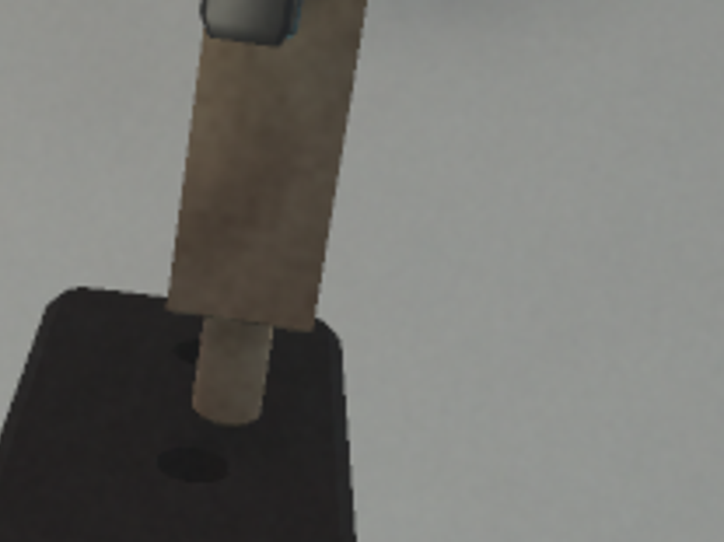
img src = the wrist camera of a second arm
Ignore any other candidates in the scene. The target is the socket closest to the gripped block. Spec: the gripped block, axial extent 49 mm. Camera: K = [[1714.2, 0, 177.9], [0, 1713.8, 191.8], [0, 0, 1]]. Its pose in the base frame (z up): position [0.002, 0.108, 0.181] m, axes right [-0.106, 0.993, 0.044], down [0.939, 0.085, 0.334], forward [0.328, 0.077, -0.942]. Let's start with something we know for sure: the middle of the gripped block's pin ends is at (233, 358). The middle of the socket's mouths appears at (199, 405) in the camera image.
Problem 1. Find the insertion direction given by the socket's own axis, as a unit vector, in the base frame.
[1.00, 0.00, 0.01]

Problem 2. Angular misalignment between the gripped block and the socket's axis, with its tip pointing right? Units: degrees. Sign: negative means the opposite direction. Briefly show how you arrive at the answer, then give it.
Tip at (233, 358)
30 mm back along its center line: (278, 57)
If it were straight, that would be at (271, 55)
The difference has a component of 6.7 px right
At about 11.07 px/mm, that's 6.7 / 11.07 = 0.6 mm
Its back end leans asin(0.6 / 30) = 1° that way, so its tip points left
Final answer: -1

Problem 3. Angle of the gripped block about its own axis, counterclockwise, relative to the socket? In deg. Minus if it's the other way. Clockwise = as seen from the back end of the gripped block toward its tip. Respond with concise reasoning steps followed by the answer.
Across its tip, its midline runs from (203, 353) to (263, 362)
Matched to the socket, that would run from (203, 354) to (264, 362)
So it's rolled about 2° clockwise
Final answer: -2

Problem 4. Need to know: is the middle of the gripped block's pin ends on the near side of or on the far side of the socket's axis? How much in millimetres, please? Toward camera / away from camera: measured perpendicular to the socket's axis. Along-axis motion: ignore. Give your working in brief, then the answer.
Tip at (233, 358), socket at (199, 405)
Gap along the axis ≈ 2.7 mm
Pushed straight in, it lands at (230, 383)
Its miss has a component of 25.2 px to the far side
Scale that way ≈ 4.46 px/mm
Offset = 25.2 / 4.46 = 5.7 mm
Final answer: Far side, 5.7 mm

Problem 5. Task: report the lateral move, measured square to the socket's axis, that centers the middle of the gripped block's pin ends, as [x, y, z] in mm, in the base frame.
[-0.1, -3.3, 5.3]

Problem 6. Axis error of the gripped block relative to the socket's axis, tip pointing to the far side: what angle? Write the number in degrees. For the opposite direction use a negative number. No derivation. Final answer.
1
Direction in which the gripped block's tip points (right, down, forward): [-0.12, 0.94, 0.33]
